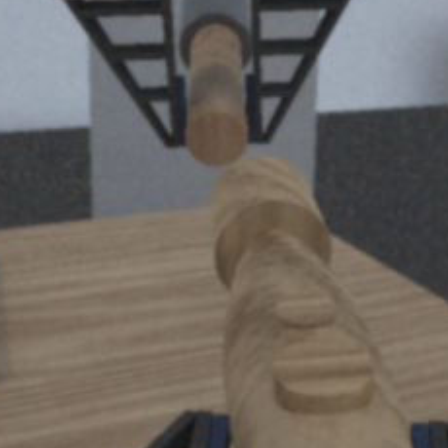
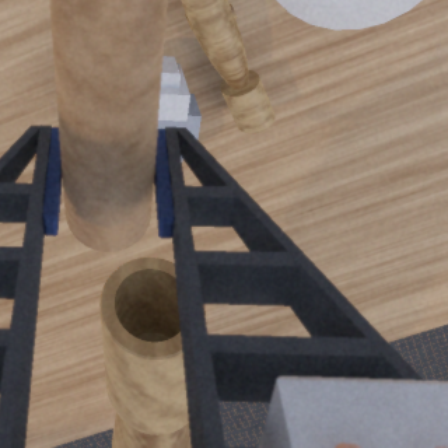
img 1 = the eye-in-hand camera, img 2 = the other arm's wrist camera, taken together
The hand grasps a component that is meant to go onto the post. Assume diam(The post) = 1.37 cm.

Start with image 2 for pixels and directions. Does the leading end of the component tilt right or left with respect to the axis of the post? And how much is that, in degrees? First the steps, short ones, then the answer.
Leading end at [152, 303]
30 mm back along its center line: [154, 398]
If it were straight, that would be at [146, 369]
The difference has a component of 8.7 px right
At about 4.82 px/mm, that's 8.7 / 4.82 = 1.8 mm
Its rear end leans asin(1.8 / 30) = 3° that way, so its leading end points left
Answer: 3° left
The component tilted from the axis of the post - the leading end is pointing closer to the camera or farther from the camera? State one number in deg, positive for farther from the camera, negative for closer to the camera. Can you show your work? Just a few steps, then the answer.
Leading end at [152, 303]
30 mm back along its center line: [154, 398]
If it were straight, that would be at [146, 369]
The difference has a component of 28.3 px closer to the camera
At about 5.6 px/mm, that's 28.3 / 5.6 = 5.1 mm
Its rear end leans asin(5.1 / 30) = 10° that way, so its leading end points farther from the camera
Answer: 10
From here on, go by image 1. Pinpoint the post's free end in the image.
[217, 139]
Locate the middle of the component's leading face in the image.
[260, 202]
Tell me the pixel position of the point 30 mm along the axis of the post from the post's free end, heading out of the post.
[217, 212]
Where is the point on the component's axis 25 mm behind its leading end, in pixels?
[274, 260]
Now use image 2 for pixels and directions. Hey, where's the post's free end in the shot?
[108, 209]
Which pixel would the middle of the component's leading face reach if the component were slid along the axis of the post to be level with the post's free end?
[159, 216]
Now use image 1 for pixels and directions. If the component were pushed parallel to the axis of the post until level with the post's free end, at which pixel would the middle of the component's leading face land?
[253, 134]
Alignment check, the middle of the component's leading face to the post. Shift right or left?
left
